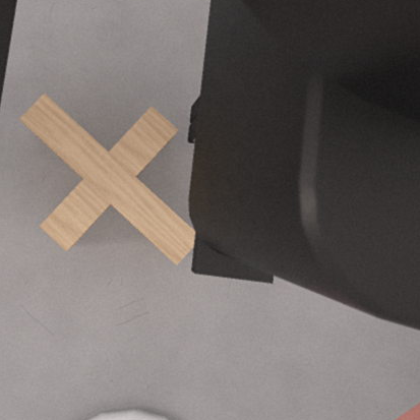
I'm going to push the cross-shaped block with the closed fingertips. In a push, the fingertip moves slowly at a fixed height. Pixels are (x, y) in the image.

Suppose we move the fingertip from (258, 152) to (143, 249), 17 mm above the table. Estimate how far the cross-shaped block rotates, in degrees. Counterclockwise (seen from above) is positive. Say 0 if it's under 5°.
-32
